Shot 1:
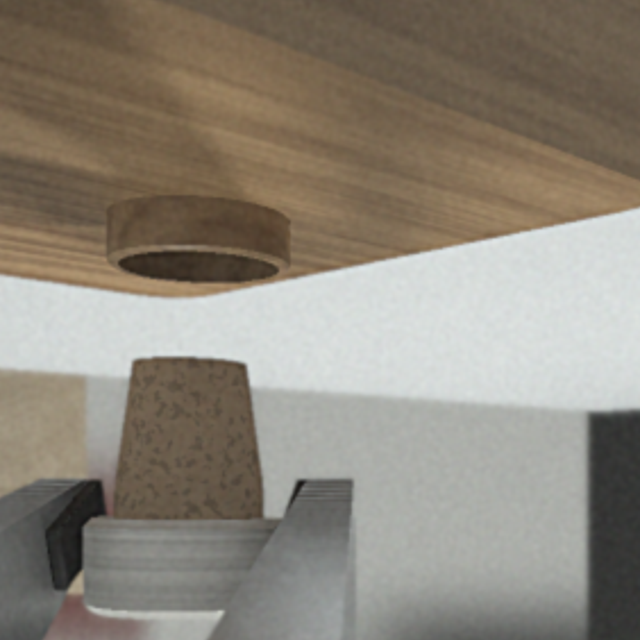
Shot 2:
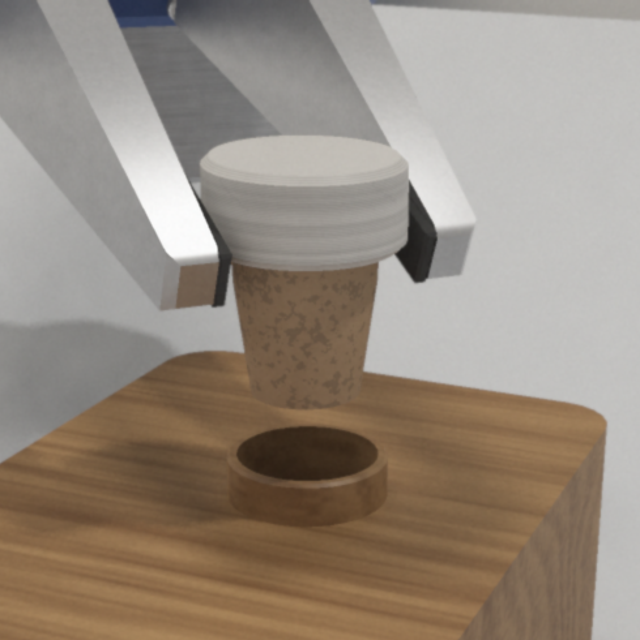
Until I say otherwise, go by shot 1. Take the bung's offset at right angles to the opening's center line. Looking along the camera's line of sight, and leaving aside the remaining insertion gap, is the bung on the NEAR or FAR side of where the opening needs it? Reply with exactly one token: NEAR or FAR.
FAR
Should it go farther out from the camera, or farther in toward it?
Farther in toward the camera, 4.9 mm.
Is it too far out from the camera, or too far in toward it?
Too far out from the camera, 4.9 mm.
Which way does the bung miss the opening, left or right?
left
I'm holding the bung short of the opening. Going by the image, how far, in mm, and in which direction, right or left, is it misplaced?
1.2 mm, left
